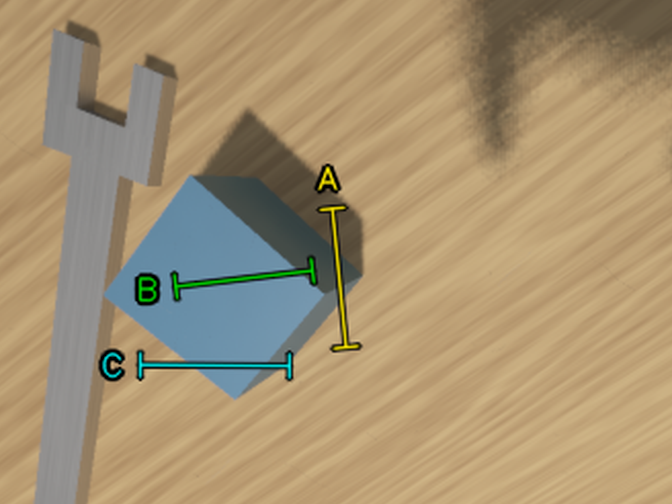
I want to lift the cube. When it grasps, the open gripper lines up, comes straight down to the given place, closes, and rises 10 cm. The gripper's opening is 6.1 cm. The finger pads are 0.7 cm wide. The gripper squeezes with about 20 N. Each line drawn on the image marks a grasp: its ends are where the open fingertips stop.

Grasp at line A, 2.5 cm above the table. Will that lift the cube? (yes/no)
no
